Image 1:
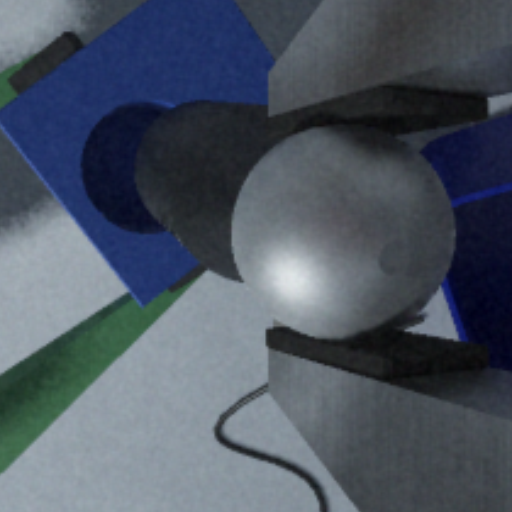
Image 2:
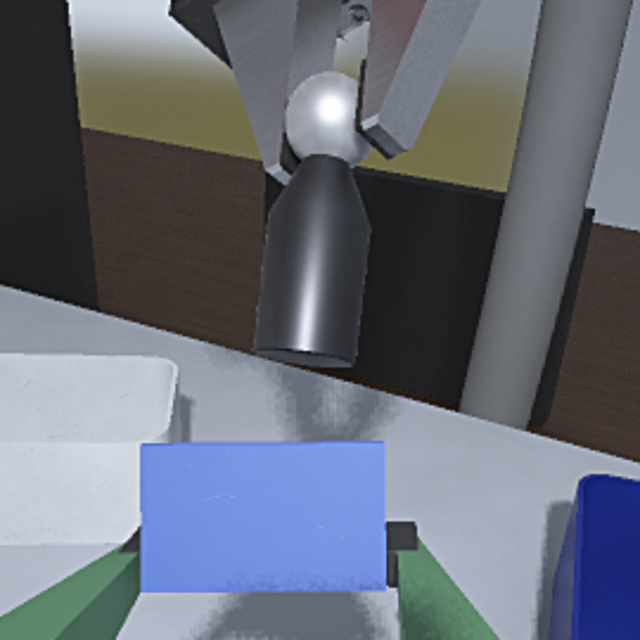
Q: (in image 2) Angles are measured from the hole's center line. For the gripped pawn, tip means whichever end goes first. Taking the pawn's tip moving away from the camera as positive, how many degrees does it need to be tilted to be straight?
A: -2°
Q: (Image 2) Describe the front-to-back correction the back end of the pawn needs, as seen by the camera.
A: Leaning away from the camera
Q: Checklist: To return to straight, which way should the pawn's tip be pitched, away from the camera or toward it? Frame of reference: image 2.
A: The tip should be pitched 2° toward the camera.
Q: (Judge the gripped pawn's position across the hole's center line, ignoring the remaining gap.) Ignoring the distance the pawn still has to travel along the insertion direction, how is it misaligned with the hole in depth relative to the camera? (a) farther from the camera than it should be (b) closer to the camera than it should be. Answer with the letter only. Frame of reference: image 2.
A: a
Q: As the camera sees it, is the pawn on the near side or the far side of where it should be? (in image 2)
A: the far side
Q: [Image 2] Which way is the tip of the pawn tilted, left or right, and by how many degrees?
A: Left, 7 degrees
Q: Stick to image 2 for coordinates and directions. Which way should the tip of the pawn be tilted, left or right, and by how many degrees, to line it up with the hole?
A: Right, 7 degrees
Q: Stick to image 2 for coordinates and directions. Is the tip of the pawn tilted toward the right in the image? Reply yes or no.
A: no
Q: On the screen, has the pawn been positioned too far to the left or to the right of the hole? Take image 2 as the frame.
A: It has been positioned too far to the right.
